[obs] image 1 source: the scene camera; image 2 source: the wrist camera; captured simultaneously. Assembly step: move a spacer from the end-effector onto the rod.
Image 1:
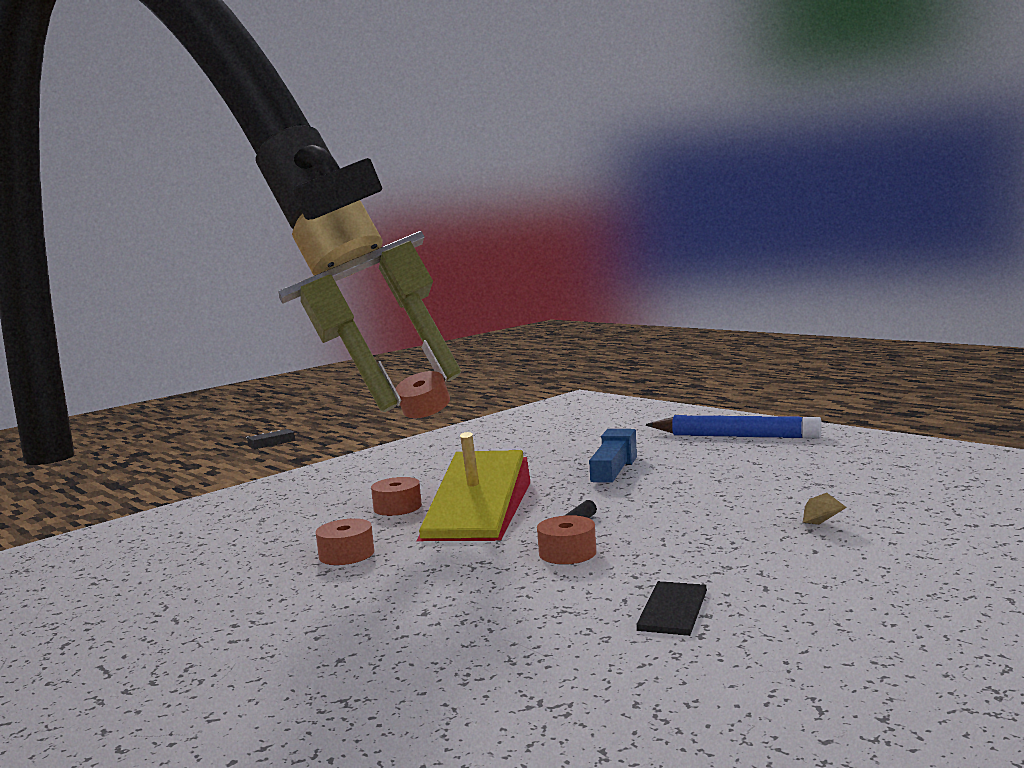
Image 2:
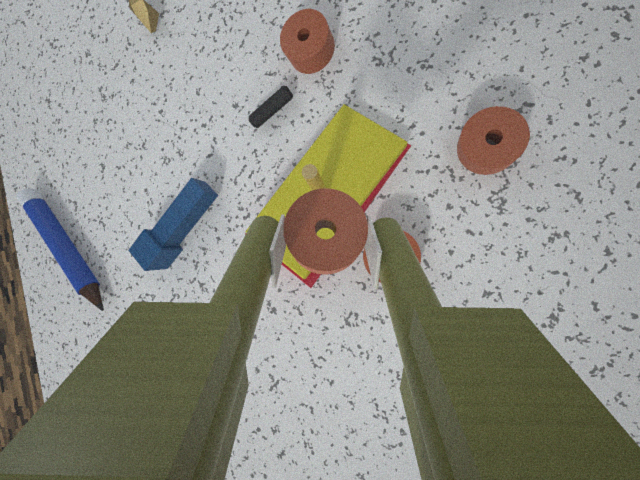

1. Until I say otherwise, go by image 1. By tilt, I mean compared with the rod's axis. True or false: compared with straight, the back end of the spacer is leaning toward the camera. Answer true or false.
true
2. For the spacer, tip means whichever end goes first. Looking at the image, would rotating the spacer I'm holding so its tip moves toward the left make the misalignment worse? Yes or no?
No
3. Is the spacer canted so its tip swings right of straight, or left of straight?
Right
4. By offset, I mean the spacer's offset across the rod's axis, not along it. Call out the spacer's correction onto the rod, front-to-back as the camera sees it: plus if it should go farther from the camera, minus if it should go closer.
-32.1 mm
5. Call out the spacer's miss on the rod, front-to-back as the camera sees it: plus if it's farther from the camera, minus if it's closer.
+32.1 mm
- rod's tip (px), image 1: (466, 434)
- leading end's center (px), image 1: (426, 405)
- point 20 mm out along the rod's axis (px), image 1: (462, 408)
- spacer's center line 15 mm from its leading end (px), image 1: (420, 387)
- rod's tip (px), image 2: (309, 171)
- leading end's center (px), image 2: (325, 237)
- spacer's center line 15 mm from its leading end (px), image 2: (325, 230)
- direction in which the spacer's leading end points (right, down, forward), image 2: [0.01, 0.19, 0.98]
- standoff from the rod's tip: 13.0 mm
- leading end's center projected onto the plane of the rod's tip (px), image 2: (329, 241)
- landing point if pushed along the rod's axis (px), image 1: (429, 421)
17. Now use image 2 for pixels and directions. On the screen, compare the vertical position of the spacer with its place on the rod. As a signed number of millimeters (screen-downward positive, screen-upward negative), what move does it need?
-38.7 mm
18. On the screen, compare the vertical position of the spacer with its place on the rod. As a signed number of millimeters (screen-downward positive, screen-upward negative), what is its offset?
+38.7 mm
